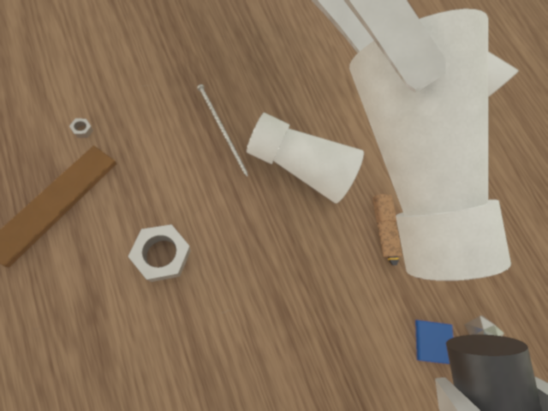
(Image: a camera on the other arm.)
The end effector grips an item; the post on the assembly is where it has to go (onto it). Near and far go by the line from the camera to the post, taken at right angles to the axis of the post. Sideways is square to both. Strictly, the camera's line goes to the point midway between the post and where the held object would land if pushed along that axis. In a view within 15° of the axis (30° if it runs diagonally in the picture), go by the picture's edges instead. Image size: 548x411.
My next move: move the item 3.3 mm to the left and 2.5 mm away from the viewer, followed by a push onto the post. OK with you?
Not yet. That move goes the wrong way. Tilt the item's tail end 9° away from the viewer, pivoting on its leading end. Move the item 3.3 mm to the right and 2.5 mm away from the viewer. Then guide it straight on.
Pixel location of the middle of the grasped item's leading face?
(455, 267)
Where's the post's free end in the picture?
(484, 344)
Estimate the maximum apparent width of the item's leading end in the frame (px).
104 px
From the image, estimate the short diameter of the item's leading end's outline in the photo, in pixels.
24 px
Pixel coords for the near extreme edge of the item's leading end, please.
(456, 280)
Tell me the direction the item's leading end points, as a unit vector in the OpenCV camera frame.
[0.19, 0.98, 0.00]
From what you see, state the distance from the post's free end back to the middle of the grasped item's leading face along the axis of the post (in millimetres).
21.2 mm
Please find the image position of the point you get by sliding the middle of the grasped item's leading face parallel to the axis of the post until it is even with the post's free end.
(470, 346)
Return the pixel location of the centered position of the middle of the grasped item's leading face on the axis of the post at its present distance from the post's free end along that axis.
(468, 265)
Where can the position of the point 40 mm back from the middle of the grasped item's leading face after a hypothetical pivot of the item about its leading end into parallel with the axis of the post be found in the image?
(428, 130)
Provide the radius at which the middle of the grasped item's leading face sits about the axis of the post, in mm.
4.2 mm
